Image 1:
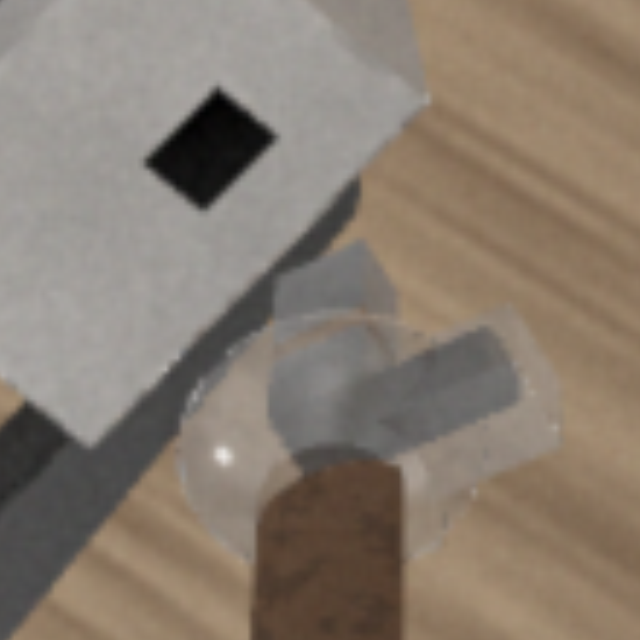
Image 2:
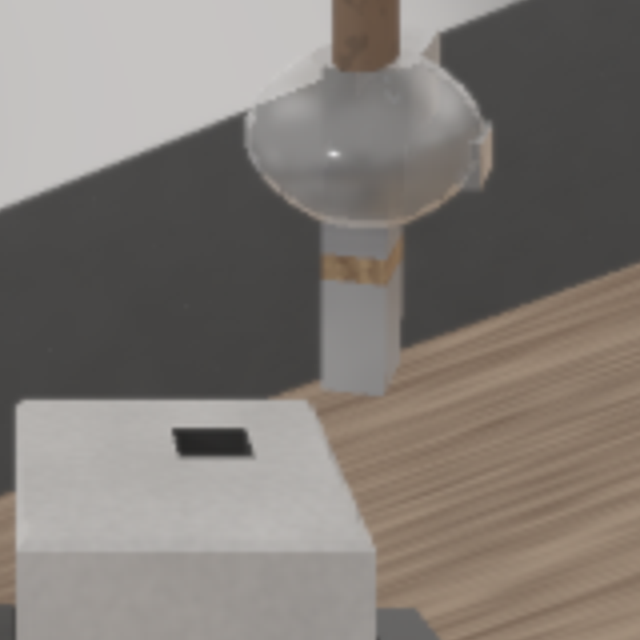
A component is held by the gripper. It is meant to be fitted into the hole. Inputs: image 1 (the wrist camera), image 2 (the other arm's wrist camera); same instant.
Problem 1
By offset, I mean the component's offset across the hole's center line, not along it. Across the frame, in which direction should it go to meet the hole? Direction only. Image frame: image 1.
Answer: left

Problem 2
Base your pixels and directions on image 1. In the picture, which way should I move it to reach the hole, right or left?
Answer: left

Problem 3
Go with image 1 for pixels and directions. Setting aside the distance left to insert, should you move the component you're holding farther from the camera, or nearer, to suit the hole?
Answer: Nearer

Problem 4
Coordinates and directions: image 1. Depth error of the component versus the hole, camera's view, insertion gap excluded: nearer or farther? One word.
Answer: farther

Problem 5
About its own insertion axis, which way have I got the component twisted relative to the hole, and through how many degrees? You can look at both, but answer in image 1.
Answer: Clockwise, through 18 degrees.

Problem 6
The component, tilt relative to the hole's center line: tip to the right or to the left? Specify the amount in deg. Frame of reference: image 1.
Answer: Right, 5°

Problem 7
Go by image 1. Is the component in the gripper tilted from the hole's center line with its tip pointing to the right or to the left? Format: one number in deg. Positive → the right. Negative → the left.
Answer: 5

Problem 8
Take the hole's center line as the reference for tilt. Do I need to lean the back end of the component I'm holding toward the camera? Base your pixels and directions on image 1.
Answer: Yes.

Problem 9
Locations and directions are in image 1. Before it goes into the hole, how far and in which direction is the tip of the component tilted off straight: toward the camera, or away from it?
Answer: 5° toward the camera
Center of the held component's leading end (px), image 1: (337, 283)
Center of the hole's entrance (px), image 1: (210, 150)
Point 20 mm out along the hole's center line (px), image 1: (223, 322)
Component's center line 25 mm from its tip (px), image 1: (328, 565)
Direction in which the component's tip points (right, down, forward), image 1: [0.11, -0.34, 0.93]
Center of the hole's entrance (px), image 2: (212, 442)
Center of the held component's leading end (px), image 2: (361, 377)
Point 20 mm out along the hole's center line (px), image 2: (212, 112)
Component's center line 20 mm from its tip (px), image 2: (365, 55)
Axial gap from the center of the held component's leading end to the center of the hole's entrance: 3.9 mm
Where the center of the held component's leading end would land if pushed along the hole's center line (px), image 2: (361, 442)
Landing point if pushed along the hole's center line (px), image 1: (332, 250)

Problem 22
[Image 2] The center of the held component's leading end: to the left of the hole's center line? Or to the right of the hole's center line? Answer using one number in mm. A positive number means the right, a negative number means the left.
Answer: 9.0

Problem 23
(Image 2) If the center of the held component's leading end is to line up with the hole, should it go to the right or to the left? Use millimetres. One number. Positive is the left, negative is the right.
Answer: 9.0

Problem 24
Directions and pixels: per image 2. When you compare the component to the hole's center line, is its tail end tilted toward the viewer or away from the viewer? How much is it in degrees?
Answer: Toward, 7°

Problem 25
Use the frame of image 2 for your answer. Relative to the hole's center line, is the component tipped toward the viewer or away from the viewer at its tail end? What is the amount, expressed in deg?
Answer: Toward, 7°
